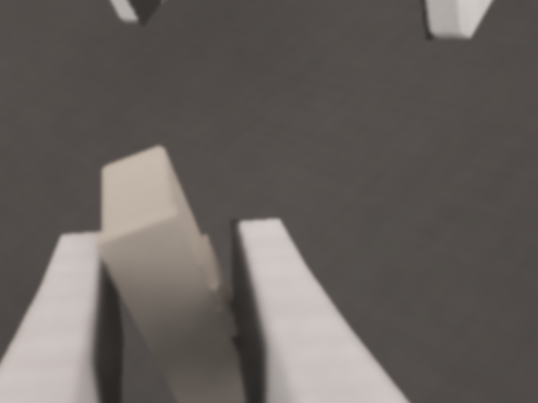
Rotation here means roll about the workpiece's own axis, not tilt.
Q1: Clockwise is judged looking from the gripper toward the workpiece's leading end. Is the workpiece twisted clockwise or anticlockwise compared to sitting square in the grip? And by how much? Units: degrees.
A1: 17° anticlockwise

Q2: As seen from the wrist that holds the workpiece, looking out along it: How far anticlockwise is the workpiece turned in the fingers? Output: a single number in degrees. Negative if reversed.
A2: +17
